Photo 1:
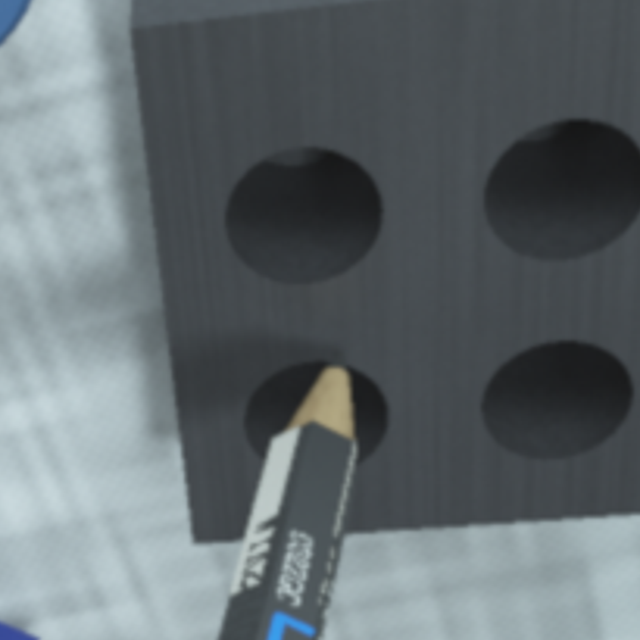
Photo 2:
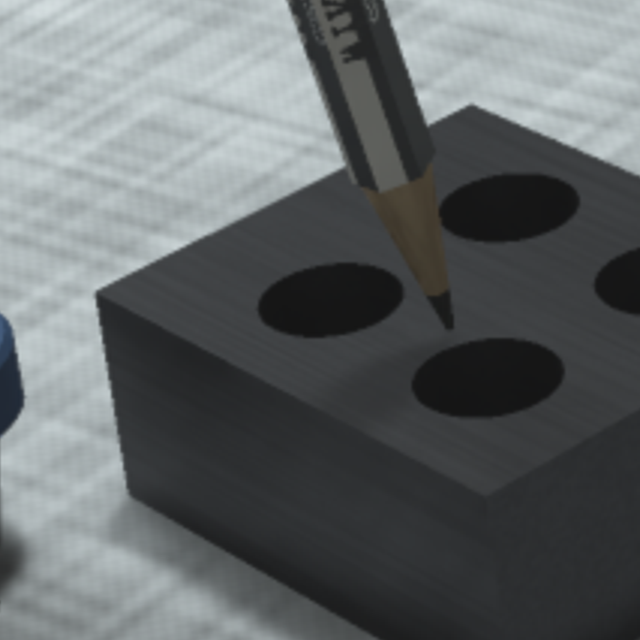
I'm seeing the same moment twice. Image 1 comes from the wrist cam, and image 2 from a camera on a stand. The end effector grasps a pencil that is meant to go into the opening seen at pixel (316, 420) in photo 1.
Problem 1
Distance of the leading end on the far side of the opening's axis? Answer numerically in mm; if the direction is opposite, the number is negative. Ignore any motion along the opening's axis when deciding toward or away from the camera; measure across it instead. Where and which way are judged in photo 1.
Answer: -10
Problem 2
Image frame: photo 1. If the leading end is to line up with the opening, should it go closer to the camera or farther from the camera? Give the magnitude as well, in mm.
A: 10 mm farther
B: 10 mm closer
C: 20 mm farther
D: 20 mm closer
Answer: A
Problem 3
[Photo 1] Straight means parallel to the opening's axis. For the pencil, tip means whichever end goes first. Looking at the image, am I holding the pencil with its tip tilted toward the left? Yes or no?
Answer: No
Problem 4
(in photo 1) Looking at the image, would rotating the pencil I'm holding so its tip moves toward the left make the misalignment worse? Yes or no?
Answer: No
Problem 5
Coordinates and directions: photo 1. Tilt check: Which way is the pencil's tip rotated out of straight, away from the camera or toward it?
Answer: The tip is rotated 5° away from the camera.
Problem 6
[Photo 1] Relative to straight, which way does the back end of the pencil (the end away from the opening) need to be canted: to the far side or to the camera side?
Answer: Far side
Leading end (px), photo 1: (340, 354)
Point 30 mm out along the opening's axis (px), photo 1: (326, 592)
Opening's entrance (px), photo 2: (488, 377)
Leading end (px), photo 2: (450, 328)
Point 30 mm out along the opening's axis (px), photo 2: (458, 131)
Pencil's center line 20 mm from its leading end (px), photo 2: (397, 177)
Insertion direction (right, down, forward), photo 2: [0.10, 0.90, 0.43]
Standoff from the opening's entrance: 1 mm
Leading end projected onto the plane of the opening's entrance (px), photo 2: (451, 337)
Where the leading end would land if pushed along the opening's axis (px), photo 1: (340, 348)
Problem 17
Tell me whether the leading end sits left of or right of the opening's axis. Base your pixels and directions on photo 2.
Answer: Left
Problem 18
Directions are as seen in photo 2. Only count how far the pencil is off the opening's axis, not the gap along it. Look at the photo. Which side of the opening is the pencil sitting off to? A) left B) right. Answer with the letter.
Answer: A
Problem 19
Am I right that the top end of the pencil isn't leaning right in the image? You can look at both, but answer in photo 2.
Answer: Yes
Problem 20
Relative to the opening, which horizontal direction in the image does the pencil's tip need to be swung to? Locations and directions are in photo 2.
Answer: Left
